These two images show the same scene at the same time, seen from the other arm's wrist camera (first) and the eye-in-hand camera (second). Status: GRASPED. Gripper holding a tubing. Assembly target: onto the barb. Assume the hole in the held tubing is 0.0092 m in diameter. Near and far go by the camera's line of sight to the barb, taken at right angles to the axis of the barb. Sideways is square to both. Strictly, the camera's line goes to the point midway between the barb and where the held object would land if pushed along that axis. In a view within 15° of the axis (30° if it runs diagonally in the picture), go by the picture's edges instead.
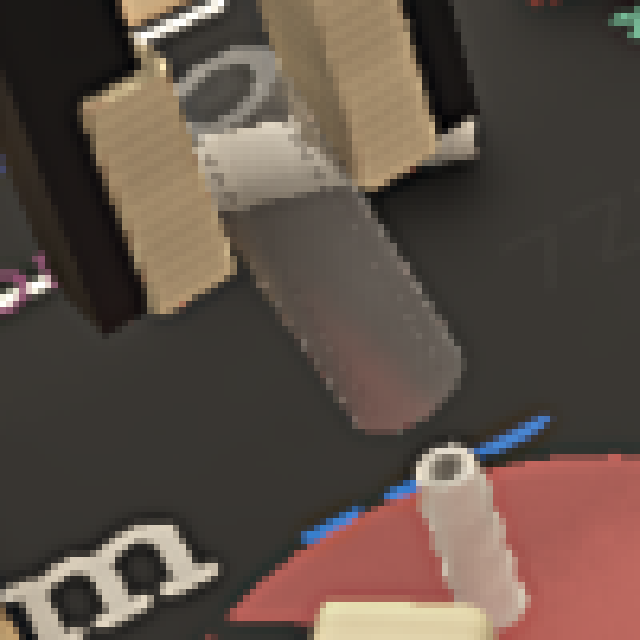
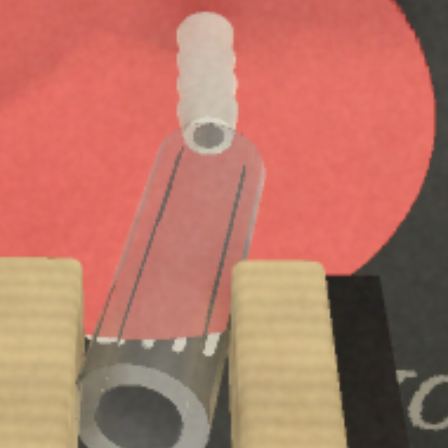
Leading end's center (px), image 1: (405, 385)
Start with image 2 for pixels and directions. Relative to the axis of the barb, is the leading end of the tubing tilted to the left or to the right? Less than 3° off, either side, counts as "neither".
Right
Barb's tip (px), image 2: (208, 136)
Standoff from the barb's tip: 10.6 mm
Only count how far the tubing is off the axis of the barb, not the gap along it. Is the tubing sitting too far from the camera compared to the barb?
No
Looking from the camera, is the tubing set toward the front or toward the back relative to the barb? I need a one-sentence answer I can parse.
It is set toward the front.
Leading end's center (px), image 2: (210, 167)
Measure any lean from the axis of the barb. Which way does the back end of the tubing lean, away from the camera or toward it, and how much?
Toward the camera, 7 degrees.
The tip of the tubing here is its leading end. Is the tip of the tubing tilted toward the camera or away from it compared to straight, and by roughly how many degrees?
Away from the camera, 7°
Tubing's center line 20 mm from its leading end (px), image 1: (324, 261)
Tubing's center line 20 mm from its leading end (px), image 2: (182, 265)
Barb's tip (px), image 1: (445, 467)
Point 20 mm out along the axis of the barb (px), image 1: (404, 337)
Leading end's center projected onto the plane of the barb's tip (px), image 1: (427, 452)
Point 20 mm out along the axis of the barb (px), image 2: (212, 240)
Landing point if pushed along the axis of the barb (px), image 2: (208, 115)
